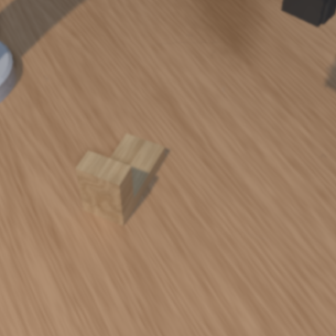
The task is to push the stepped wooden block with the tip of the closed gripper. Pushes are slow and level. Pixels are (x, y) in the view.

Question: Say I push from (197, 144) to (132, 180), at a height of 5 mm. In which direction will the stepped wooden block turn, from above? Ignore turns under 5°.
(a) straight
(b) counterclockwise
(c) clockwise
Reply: b
